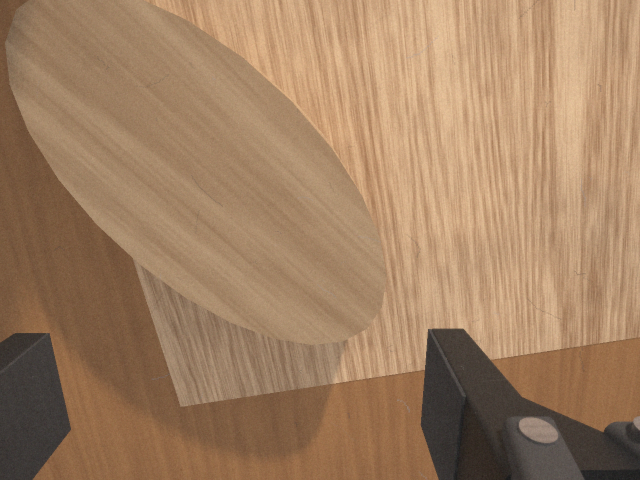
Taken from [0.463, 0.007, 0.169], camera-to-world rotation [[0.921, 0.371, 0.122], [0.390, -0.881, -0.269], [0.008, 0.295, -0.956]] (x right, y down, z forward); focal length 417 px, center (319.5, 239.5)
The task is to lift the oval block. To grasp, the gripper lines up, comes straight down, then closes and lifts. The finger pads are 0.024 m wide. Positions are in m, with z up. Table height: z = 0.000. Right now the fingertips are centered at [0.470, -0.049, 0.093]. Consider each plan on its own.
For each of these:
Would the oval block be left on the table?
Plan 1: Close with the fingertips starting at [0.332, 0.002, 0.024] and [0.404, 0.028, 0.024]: Yes
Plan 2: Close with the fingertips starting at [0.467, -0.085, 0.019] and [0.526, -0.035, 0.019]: Yes
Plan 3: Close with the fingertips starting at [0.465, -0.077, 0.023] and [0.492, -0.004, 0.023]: No
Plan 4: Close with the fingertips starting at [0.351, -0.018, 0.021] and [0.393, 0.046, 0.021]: Yes
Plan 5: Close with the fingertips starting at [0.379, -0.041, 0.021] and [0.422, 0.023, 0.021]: No
